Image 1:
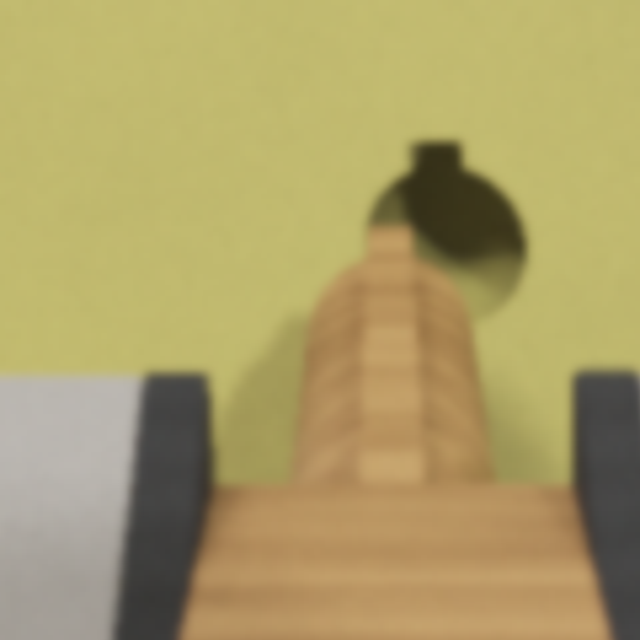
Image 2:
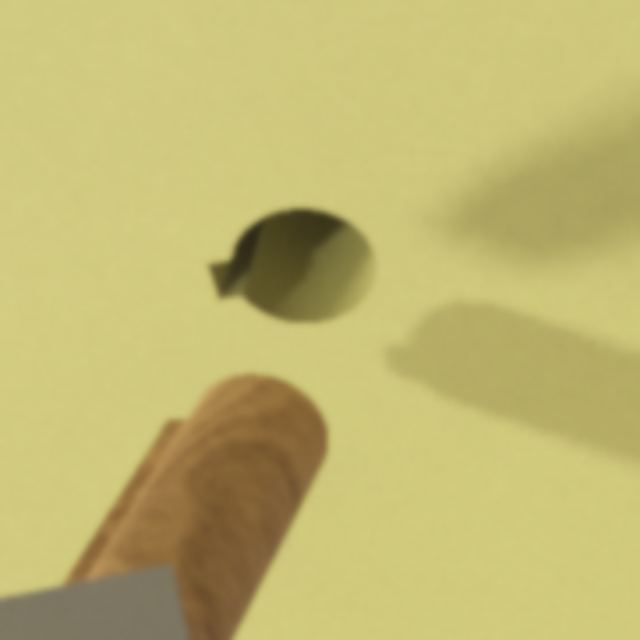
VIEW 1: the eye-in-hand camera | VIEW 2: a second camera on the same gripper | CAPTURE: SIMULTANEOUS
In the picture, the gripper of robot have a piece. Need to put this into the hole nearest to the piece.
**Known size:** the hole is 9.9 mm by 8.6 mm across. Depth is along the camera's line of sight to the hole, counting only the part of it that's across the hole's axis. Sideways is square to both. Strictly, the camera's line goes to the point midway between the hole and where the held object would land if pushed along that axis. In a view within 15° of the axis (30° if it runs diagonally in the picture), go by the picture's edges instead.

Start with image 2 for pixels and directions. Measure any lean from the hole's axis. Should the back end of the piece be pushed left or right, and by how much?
Right, 8.5°

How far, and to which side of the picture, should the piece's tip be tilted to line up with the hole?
8.5° to the left

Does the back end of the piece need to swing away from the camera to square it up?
Yes

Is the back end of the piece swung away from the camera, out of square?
No

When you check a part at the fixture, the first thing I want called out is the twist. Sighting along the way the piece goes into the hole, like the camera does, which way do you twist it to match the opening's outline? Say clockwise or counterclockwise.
counterclockwise

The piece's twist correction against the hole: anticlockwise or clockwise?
The twist correction is anticlockwise.

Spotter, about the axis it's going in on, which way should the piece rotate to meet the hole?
Counterclockwise
